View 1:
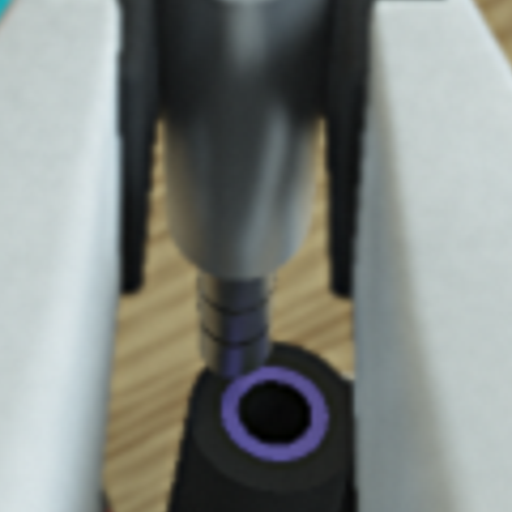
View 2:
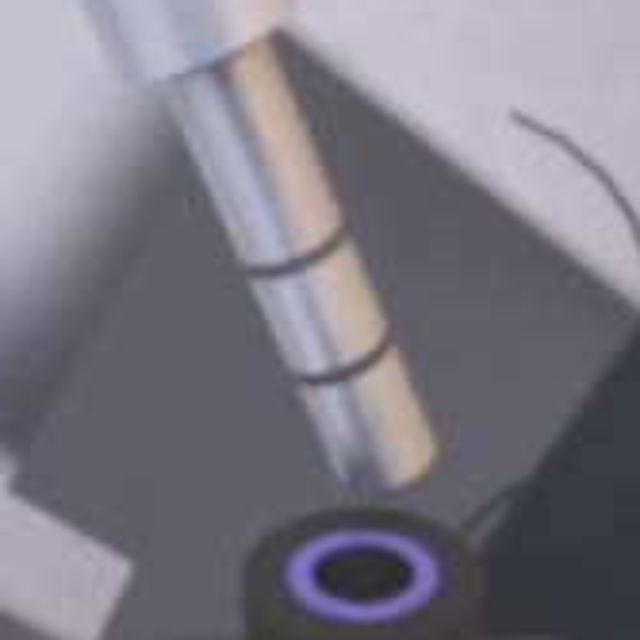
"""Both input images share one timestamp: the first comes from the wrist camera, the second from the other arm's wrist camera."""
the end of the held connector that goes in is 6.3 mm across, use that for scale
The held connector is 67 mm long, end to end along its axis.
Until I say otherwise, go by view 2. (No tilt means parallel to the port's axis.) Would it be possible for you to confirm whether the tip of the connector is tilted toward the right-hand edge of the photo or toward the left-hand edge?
It is tilted toward the right-hand edge.
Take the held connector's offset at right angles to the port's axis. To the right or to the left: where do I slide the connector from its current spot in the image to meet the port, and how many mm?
To the left, 1.8 mm
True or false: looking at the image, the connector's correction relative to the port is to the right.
False
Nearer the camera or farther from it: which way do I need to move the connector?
Nearer the camera.
